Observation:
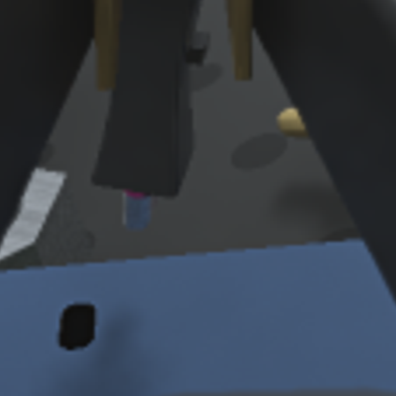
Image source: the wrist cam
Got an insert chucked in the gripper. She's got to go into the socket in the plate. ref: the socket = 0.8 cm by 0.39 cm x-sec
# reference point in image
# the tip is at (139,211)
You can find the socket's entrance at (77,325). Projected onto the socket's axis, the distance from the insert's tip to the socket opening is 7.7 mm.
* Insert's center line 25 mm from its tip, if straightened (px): (134,25)
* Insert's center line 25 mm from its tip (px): (156,34)
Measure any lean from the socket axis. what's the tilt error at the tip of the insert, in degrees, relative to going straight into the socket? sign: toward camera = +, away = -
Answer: -6°
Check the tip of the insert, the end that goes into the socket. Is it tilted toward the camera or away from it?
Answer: Away from it
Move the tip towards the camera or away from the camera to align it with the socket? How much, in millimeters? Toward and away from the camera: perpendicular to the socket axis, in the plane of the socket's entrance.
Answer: Towards, 10 mm
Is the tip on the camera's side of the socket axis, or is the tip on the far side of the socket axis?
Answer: Far side
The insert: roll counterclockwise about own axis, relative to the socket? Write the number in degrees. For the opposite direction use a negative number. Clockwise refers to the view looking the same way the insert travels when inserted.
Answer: -13
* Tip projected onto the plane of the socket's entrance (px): (141,267)
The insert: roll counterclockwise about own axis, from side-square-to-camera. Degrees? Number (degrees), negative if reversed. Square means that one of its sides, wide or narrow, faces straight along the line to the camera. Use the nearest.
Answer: -11
